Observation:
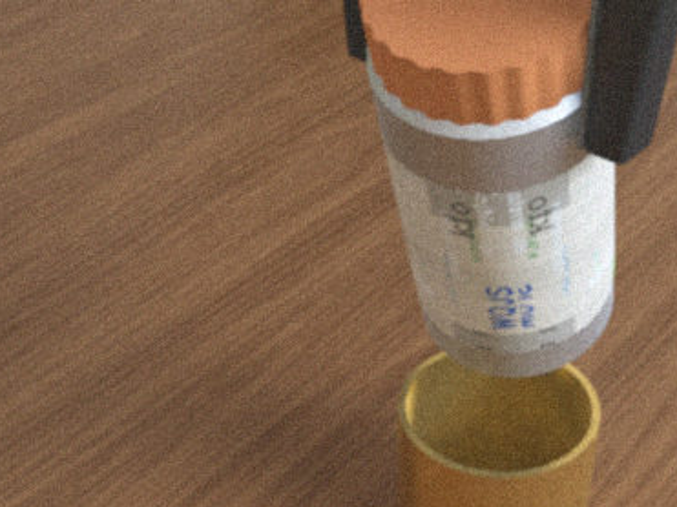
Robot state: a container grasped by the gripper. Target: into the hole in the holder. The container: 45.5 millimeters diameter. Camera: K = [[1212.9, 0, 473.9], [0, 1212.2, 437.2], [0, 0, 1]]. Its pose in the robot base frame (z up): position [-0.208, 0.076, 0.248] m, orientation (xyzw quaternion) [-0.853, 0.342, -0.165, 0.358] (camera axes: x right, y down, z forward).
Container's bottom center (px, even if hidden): (517, 301)
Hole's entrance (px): (499, 405)
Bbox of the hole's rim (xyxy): [406, 346, 592, 471]
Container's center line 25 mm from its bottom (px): (510, 234)
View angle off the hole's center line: 48 degrees
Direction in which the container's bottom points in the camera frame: [0.10, 0.50, 0.86]
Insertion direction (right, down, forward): [-0.04, 0.72, 0.69]
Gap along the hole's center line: 30.2 mm
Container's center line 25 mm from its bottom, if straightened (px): (524, 212)
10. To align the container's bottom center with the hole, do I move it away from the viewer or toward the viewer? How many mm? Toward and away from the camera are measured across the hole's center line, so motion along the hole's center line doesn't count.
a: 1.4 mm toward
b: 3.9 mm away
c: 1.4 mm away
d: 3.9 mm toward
d
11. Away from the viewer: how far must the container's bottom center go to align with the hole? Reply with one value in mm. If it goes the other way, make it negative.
-3.9
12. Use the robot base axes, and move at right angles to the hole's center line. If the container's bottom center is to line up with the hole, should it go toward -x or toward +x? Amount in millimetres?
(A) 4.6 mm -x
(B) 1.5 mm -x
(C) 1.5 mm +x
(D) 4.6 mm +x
A
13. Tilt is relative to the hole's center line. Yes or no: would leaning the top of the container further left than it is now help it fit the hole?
no
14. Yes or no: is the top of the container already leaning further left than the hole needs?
yes
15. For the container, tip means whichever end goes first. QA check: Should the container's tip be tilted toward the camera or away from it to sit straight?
The tip should be tilted 17° toward the camera.
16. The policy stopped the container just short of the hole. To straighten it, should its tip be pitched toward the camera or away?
Its tip should be pitched toward the camera.
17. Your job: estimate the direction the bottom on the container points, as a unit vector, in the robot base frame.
[0.29, 0.11, -0.95]
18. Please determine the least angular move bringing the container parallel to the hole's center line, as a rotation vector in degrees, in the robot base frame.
[-6, 17, 0]
